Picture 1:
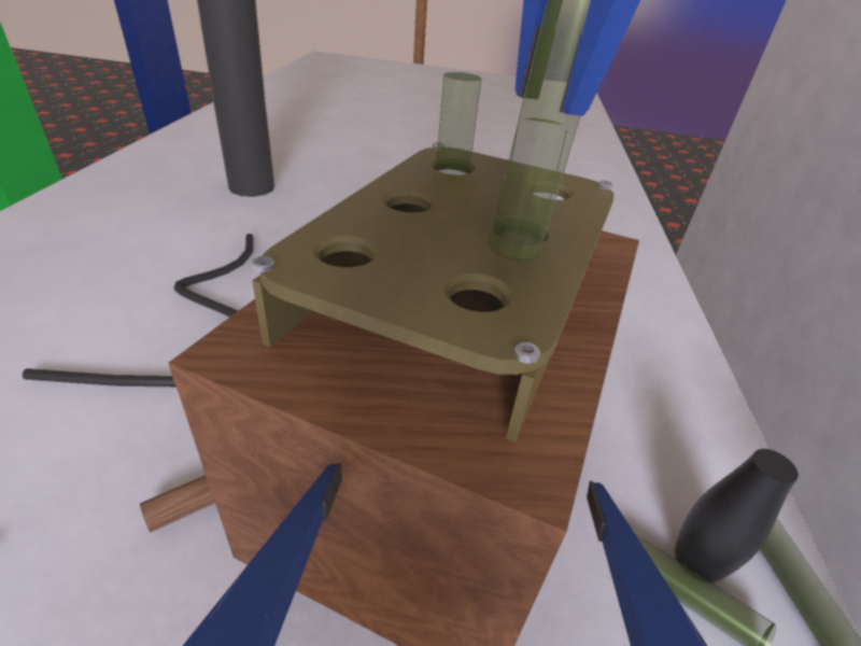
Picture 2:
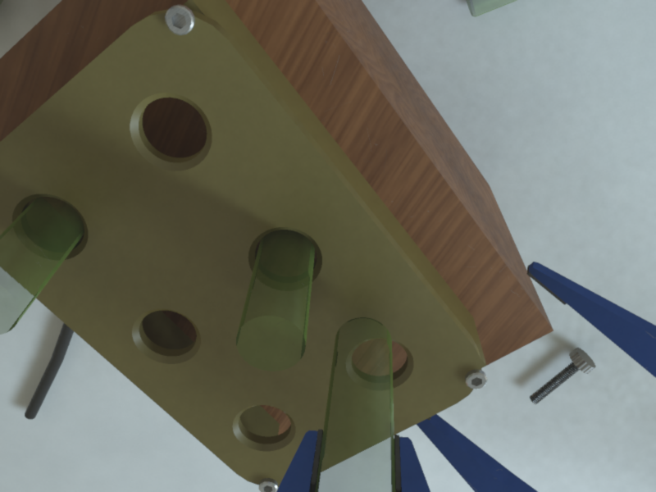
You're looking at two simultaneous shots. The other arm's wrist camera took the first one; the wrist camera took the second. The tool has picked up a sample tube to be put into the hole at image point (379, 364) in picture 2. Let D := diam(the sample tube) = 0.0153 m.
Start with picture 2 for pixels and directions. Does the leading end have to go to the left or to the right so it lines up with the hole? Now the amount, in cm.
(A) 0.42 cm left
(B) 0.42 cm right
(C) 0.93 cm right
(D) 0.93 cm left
B

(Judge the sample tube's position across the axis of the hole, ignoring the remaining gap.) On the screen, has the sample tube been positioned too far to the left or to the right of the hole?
It has been positioned too far to the left.

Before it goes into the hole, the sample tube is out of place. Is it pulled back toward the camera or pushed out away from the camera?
Pulled back

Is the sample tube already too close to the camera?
Yes

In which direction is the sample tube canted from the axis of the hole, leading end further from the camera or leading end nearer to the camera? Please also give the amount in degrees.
Further, 7.1°

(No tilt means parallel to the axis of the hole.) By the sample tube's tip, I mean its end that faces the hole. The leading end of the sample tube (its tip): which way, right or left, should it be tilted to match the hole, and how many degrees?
Left, 2.2°
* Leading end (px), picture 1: [513, 250]
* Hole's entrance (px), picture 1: [478, 291]
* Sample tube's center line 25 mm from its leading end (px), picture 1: [536, 166]
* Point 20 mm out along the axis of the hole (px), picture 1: [488, 228]
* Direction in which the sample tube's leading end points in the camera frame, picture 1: [-0.17, 0.83, 0.53]
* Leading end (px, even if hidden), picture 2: [363, 340]
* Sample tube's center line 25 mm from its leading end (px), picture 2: [360, 395]
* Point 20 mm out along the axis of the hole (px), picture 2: [382, 413]
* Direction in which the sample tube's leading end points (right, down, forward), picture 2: [0.08, -0.38, 0.92]
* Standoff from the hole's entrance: 0.77 cm
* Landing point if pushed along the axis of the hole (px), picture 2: [363, 323]
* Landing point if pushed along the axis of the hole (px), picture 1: [508, 272]
